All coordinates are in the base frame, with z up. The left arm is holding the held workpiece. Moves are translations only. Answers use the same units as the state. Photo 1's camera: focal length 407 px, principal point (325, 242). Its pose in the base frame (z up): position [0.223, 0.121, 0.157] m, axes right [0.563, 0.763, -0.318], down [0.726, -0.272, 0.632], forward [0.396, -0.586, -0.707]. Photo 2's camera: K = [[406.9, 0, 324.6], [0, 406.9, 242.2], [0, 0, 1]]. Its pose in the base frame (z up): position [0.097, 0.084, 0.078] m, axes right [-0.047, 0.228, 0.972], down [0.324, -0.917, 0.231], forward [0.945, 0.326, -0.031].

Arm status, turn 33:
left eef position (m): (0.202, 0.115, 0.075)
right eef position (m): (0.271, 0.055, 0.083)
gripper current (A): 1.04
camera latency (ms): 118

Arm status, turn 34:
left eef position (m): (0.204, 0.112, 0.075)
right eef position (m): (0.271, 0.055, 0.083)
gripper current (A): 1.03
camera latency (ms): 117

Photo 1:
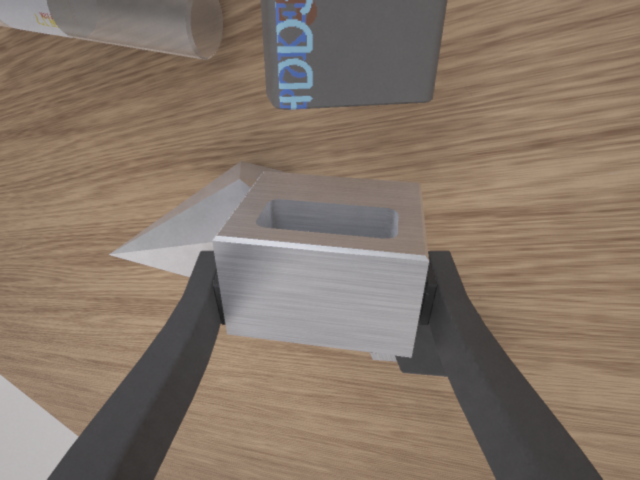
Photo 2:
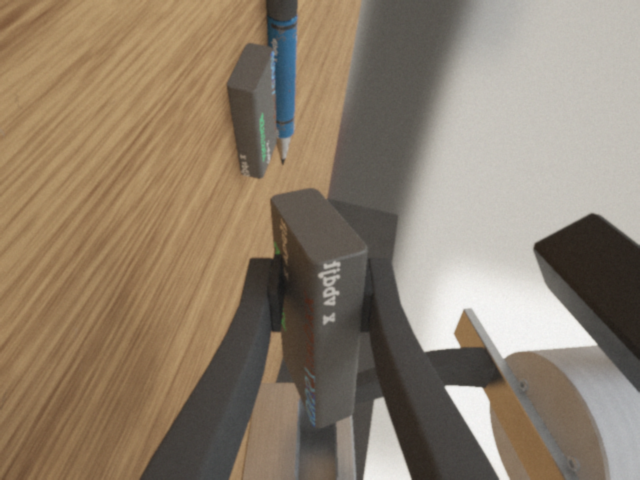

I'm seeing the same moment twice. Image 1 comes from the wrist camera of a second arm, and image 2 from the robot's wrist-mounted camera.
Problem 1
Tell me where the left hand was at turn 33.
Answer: (0.202, 0.115, 0.075)
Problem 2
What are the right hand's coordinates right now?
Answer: (0.271, 0.055, 0.083)
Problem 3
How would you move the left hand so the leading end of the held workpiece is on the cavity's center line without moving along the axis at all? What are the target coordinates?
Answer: (0.202, 0.109, 0.076)
